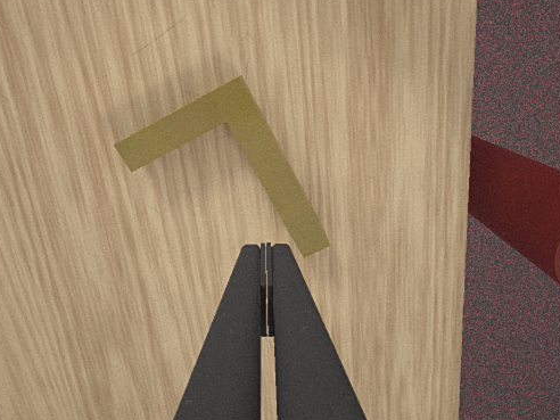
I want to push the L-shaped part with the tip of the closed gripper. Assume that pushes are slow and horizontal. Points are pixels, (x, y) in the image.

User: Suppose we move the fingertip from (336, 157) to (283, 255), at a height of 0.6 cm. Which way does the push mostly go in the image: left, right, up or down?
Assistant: down

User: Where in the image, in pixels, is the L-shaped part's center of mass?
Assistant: (238, 155)

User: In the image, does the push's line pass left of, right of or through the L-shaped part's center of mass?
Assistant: Right of it

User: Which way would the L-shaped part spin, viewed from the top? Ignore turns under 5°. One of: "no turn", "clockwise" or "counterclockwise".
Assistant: clockwise
